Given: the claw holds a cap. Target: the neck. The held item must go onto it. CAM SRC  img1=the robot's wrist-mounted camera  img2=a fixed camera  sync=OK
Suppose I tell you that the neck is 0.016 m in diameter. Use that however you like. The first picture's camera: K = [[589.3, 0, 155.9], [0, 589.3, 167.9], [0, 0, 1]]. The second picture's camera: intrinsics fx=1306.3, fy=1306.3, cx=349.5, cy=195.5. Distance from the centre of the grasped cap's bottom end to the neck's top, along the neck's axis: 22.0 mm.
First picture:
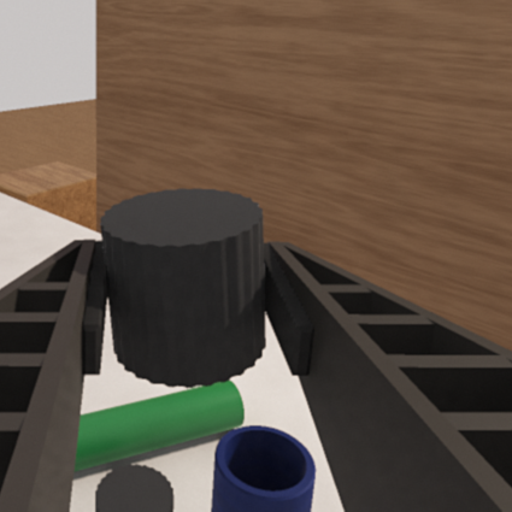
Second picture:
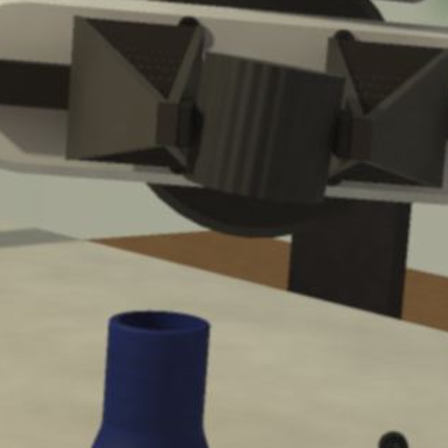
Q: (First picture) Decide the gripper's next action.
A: Tilt the cap's rear end 6 deg right, pivoting on its leading end. Shift the cap 13 mm right and 3 mm farther from the camera. Then push it straight on.
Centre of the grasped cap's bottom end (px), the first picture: (189, 340)
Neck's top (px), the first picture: (264, 458)
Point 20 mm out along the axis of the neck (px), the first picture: (275, 349)
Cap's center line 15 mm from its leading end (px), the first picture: (183, 246)
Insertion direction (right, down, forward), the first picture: [-0.03, 0.96, 0.27]
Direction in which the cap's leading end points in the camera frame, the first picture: [0.07, 0.96, 0.27]
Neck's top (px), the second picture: (159, 320)
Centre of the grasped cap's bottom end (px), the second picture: (253, 188)
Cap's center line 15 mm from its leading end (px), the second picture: (270, 95)
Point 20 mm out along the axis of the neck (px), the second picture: (168, 195)
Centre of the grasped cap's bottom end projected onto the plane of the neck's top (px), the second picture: (243, 325)
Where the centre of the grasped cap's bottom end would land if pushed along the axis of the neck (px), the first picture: (183, 463)

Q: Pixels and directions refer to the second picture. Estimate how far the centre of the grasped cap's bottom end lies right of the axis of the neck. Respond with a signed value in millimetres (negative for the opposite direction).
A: 13

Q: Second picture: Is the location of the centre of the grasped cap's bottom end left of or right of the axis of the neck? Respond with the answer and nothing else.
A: Right
